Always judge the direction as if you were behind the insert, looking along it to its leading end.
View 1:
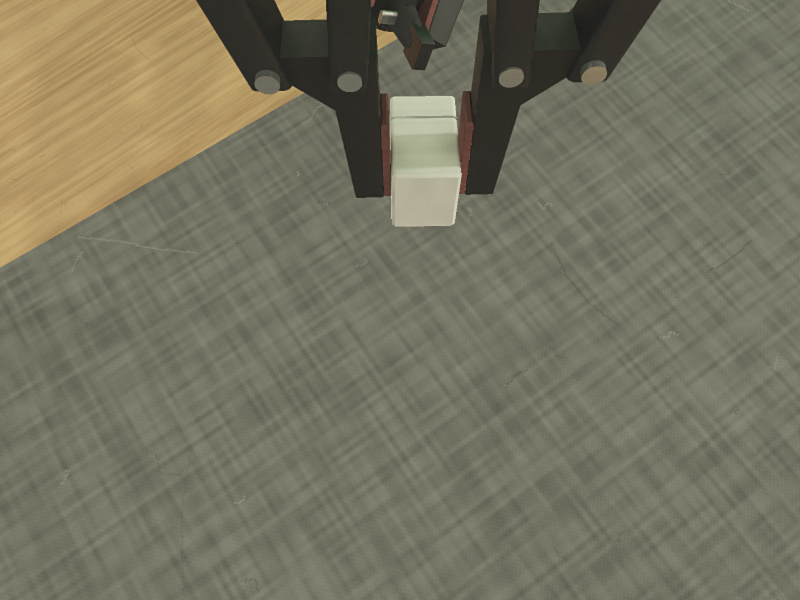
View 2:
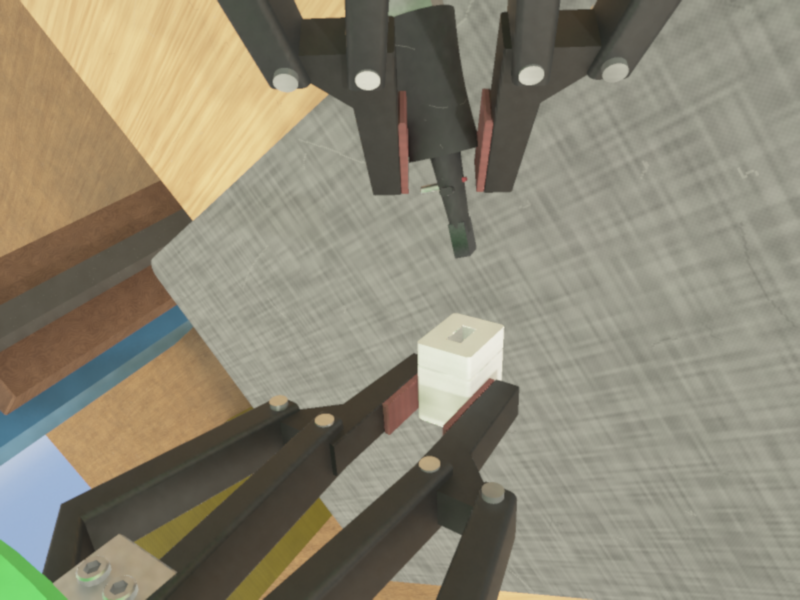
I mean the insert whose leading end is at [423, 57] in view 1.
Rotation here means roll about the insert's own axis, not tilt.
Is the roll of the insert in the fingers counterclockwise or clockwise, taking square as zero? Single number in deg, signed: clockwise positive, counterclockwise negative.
16
